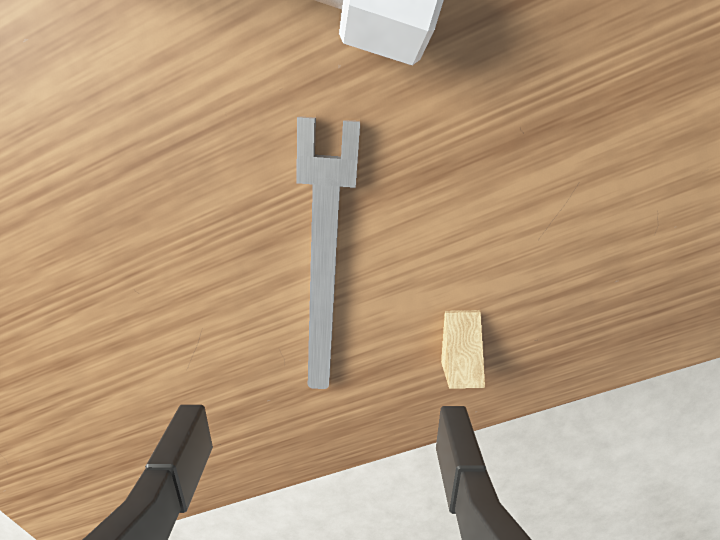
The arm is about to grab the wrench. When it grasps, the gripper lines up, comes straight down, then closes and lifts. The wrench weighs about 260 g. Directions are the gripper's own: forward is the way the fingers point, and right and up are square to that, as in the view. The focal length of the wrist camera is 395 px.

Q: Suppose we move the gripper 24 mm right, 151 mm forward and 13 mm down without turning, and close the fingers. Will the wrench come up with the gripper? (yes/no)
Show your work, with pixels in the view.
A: Open fingertips: (325, 266) and (430, 267)
Their height above the table: 2 mm
Way in: a finger hits the wrench at (323, 282).
Answer: no
